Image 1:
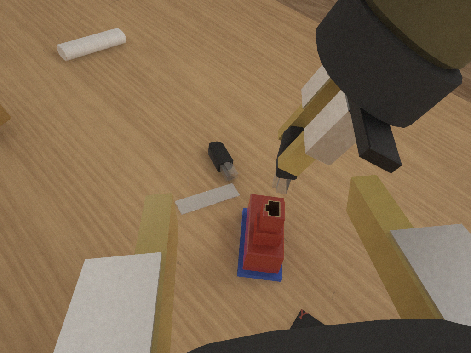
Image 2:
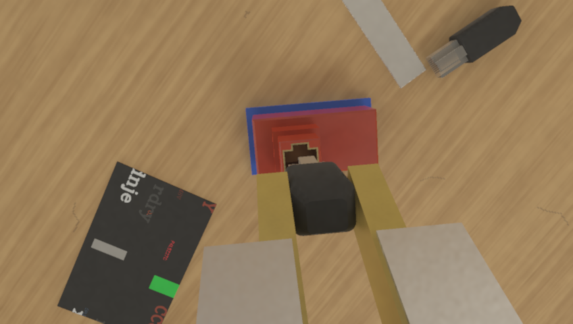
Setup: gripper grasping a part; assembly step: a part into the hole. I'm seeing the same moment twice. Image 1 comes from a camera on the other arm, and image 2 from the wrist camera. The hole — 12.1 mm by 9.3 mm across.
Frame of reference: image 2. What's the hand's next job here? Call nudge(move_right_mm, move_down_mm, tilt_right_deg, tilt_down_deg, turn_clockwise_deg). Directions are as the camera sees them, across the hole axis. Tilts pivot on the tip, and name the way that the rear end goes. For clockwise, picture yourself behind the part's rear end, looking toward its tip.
nudge(0.0, -0.1, 0, 0, 0)
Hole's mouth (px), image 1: (274, 208)
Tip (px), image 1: (281, 186)
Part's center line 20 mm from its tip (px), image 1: (287, 164)
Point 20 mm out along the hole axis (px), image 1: (279, 189)
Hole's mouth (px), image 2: (301, 159)
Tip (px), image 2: (307, 173)
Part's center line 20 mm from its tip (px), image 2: (314, 188)
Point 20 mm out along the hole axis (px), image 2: (306, 170)
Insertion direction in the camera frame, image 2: [-0.05, -0.19, 0.98]
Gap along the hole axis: 22.9 mm
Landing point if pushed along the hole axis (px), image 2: (301, 159)
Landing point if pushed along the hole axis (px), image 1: (274, 208)
